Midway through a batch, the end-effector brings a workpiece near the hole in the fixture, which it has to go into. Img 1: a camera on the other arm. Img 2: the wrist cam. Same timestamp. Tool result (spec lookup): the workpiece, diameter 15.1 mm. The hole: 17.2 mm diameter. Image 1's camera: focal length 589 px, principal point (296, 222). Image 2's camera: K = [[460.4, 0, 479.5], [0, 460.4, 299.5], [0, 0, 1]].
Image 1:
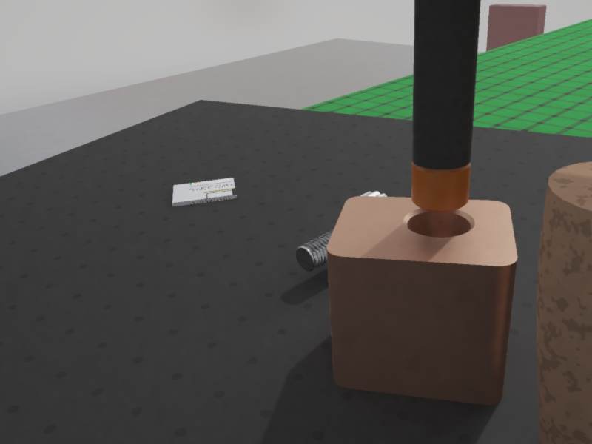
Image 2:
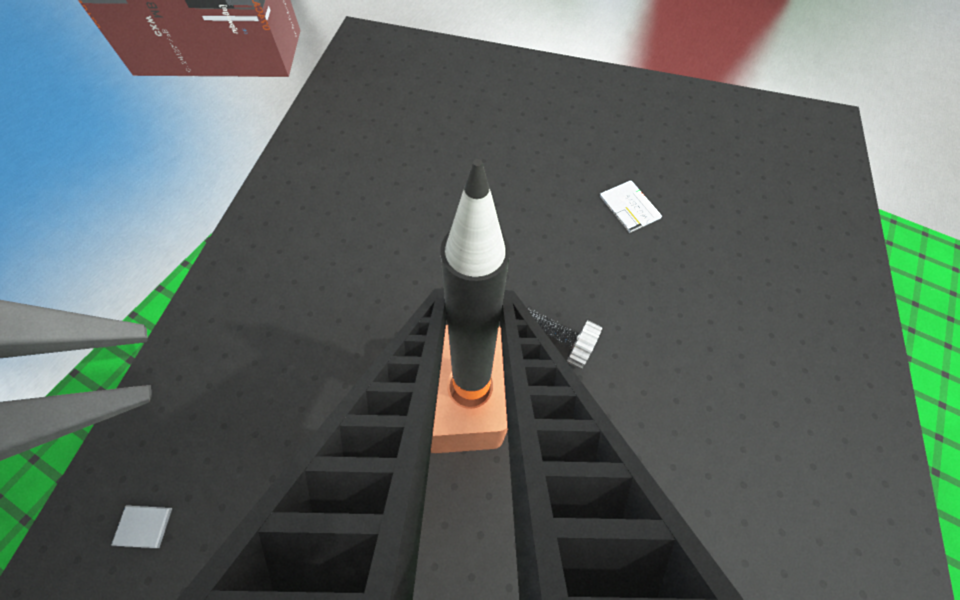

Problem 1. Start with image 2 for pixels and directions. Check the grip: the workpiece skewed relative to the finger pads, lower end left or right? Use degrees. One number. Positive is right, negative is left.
0.0

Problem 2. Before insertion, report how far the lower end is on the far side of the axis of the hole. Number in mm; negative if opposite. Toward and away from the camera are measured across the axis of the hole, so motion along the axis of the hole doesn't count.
0.1
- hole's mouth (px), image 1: (438, 221)
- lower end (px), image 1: (439, 202)
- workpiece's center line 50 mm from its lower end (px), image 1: (446, 9)
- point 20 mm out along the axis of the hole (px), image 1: (441, 152)
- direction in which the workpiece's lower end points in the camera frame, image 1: [0.07, 0.90, 0.44]
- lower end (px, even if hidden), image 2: (471, 381)
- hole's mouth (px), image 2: (470, 385)
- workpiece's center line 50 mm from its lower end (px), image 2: (472, 333)
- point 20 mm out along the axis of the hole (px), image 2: (470, 370)
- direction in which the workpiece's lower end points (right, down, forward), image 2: [-0.02, 0.45, 0.89]
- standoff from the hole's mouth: 5.6 mm
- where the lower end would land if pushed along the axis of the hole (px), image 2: (471, 385)
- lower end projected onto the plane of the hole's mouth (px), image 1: (438, 220)

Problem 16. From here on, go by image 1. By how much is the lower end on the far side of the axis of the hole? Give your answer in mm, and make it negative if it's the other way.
0.6
